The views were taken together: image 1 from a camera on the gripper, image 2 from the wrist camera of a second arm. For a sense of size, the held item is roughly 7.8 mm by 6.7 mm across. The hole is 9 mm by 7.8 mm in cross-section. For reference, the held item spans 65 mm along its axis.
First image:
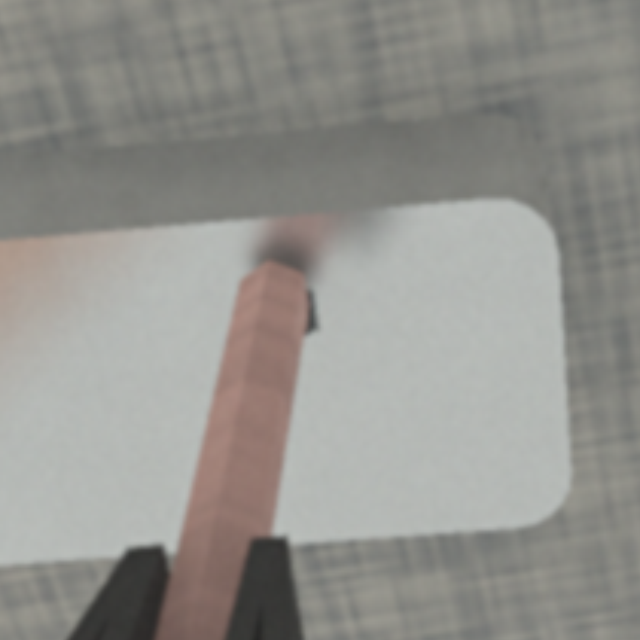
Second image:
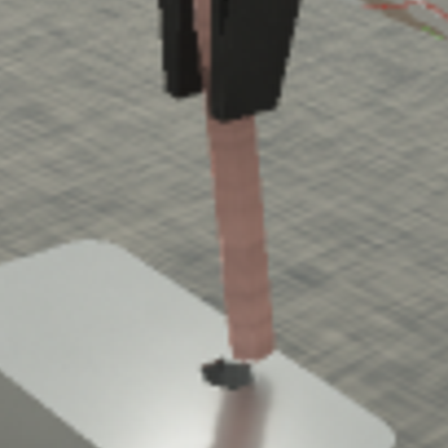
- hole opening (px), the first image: (278,315)
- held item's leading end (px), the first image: (275,291)
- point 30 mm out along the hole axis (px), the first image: (242,445)
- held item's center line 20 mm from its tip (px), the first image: (253,403)
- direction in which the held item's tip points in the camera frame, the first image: [0.02, -0.62, 0.79]
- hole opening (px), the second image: (228,373)
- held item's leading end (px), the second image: (252,349)
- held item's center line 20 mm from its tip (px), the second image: (242,242)
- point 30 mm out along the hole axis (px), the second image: (240,201)
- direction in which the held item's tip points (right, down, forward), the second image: [0.08, 0.74, 0.66]
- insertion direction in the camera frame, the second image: [-0.07, 0.80, 0.59]
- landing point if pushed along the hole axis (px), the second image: (250,367)
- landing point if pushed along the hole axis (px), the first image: (278,279)
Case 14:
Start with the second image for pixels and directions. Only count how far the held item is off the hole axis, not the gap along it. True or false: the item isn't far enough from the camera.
False
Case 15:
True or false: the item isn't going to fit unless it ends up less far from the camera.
True
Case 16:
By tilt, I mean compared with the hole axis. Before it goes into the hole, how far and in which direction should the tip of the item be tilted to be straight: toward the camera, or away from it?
6° toward the camera
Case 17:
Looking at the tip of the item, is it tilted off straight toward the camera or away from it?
Away
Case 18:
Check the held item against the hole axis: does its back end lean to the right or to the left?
left
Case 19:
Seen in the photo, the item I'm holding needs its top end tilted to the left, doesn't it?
No
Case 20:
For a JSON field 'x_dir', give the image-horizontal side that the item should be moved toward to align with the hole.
left
